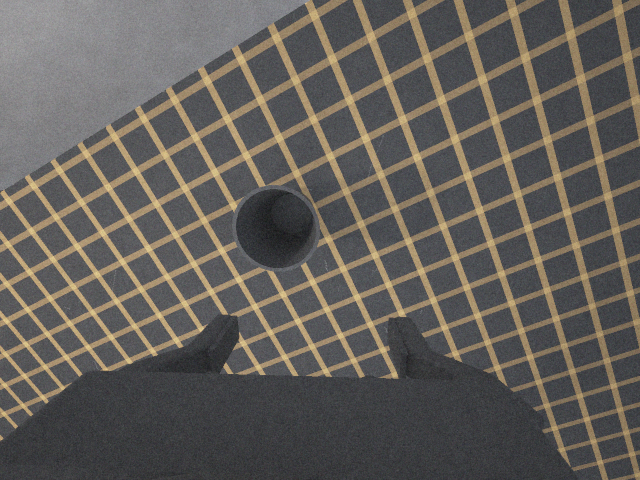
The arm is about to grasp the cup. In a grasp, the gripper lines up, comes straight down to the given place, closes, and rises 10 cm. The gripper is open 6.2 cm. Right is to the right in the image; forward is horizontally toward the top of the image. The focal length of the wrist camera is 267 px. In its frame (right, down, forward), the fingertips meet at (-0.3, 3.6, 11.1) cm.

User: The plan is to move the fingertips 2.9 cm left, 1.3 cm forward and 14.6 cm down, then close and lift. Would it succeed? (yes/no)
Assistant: yes

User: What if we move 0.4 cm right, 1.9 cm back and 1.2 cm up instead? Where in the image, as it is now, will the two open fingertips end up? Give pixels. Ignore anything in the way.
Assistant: (241, 386) and (401, 391)

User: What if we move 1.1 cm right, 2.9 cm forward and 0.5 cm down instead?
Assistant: (264, 257) and (419, 257)

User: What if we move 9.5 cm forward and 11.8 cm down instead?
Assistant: (283, 127) and (366, 124)
